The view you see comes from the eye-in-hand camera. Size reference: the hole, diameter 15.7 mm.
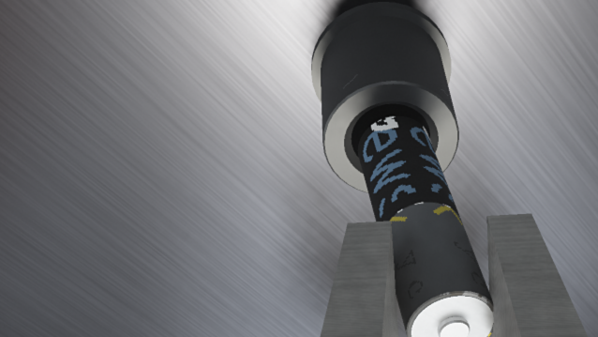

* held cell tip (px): (393, 146)
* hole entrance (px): (391, 142)
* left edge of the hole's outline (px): (351, 147)
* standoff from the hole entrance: 1 mm
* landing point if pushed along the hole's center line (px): (393, 144)
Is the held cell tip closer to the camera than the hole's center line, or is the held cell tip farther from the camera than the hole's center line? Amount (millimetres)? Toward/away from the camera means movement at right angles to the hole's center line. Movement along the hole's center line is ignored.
1 mm farther
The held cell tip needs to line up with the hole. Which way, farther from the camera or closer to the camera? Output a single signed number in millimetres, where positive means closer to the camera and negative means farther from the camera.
1
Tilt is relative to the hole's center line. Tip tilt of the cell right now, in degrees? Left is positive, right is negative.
+5.8°
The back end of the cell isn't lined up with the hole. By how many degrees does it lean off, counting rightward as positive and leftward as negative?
+5.8°
